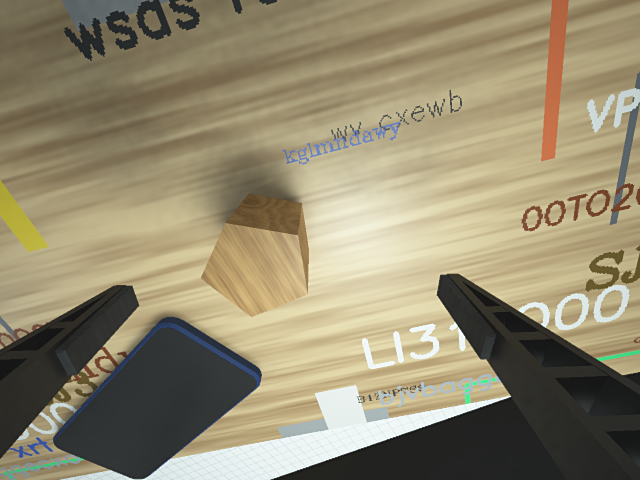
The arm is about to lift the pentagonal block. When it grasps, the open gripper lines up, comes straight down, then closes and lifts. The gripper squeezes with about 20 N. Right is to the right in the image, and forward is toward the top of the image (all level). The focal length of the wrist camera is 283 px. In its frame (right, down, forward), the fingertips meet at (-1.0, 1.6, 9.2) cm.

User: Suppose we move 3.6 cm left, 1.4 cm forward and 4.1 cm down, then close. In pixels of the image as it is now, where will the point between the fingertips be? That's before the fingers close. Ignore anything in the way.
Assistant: (212, 209)

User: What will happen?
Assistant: A finger catches its edge, and pushes it aside.

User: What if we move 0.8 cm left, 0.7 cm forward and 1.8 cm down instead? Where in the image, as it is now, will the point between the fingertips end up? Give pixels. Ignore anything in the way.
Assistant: (268, 248)

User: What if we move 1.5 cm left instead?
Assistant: (240, 290)

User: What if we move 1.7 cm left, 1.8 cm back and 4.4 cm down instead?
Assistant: (261, 269)

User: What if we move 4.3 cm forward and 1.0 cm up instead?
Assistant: (275, 158)

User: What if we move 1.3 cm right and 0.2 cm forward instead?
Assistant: (326, 283)

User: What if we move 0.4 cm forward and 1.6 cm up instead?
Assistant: (282, 312)
